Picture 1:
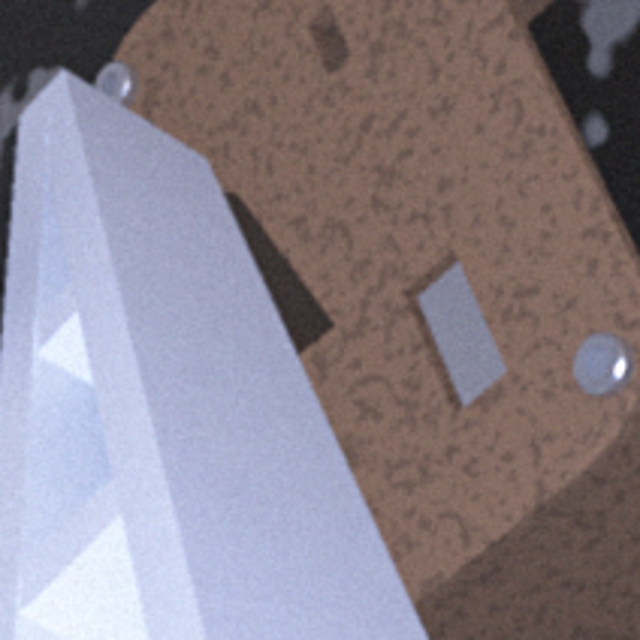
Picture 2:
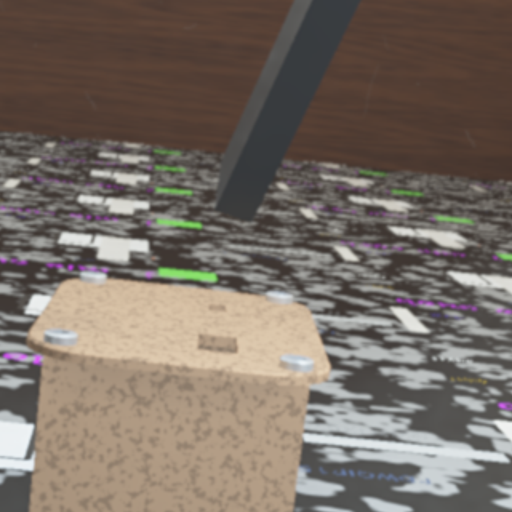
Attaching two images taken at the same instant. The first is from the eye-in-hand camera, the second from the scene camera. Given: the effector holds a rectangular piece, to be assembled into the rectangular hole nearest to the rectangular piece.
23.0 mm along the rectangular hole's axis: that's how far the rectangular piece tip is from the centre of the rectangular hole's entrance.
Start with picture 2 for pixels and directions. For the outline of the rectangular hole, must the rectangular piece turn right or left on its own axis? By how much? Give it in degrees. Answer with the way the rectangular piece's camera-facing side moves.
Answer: left, 3°
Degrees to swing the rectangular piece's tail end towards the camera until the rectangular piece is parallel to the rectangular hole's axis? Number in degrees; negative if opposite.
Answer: -29
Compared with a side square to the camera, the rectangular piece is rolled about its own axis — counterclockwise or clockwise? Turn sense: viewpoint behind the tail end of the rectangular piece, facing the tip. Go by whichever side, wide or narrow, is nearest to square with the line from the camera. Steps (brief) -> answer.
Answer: Across its tip, its midline runs from (216, 187) to (253, 200)
Square to the camera, that would run from (217, 185) to (252, 202)
So it's rolled about 11° counterclockwise
Answer: counterclockwise
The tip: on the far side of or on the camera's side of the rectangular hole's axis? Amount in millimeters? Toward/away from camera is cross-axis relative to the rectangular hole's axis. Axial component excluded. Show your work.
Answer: Picture 2: tip at (234, 194), rectangular hole at (217, 343)
Picture 1: tip at (258, 282), rectangular hole at (453, 330)
Let g be the gap along the axis, d the offset away from picture 2's camera, and s the offset to the right in picture 2
s ≈ -0.1 mm
In picture 2 it looks 22.2 mm out along the axis: 0.98 g + 0.19 d = 22.2
In picture 1 it looks 1.4 mm across the axis (down is positive): -0.64 d - 0.77 s = 1.4
Solving: g = 23.1 mm, d = -2.1 mm
Answer: camera's side, 2.1 mm
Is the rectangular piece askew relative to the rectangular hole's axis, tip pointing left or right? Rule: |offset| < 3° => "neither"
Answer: left
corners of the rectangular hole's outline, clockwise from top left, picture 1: (403, 292), (453, 248), (507, 371), (454, 415)
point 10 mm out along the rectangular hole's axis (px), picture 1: (368, 301)
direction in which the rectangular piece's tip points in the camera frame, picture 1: [0.35, 0.03, 0.94]
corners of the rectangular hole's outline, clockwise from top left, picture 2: (198, 333), (236, 337), (237, 353), (197, 349)
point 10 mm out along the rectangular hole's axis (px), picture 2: (225, 279)
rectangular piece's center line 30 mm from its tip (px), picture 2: (316, 22)
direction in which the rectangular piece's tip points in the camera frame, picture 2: [-0.31, 0.67, 0.67]
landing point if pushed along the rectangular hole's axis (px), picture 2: (217, 346)
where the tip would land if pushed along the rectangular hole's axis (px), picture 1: (461, 352)
